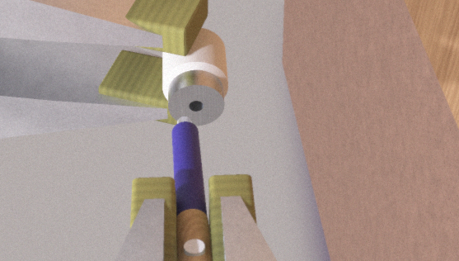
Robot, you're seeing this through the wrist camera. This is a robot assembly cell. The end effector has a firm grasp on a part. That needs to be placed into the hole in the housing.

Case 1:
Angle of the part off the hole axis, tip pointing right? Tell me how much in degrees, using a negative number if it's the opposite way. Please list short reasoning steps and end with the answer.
Tip at (184, 122)
30 mm back along its center line: (189, 194)
If it were straight, that would be at (186, 213)
The difference has a component of 4.0 px right
At about 4.31 px/mm, that's 4.0 / 4.31 = 0.9 mm
Its rear end leans asin(0.9 / 30) = 2° that way, so its tip points left
Answer: -2

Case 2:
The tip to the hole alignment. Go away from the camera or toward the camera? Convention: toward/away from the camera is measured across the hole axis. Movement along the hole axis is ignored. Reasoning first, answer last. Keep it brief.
Tip at (184, 122), hole at (196, 106)
Gap along the axis ≈ 9.3 mm
Pushed straight in, it lands at (183, 97)
Its miss has a component of 8.9 px toward the camera
Scale that way ≈ 2.68 px/mm
Offset = 8.9 / 2.68 = 3.3 mm
Answer: away

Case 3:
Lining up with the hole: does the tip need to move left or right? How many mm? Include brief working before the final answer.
Tip at (184, 122), hole at (196, 106)
Gap along the axis ≈ 9.3 mm
Pushed straight in, it lands at (183, 97)
Its miss has a component of 12.3 px left
Scale that way ≈ 3.66 px/mm
Offset = 12.3 / 3.66 = 3.4 mm
Answer: right, 3.4 mm

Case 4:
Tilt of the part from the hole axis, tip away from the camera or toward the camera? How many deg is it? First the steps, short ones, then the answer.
If it were straight, the part would be seen about 45° from end-on
It's seen about 33° from end-on
Its rear end leans 45 - 33 = 12° toward the camera, so its tip points away from the camera
Answer: away, 12 degrees

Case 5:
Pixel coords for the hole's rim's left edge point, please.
(188, 106)

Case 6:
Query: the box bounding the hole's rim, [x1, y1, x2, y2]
[189, 100, 203, 111]

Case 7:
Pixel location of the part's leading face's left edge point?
(177, 122)

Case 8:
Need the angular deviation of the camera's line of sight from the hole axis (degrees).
44 degrees

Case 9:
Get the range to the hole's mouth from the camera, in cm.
18.9 cm

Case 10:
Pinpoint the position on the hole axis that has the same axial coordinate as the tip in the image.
(197, 130)
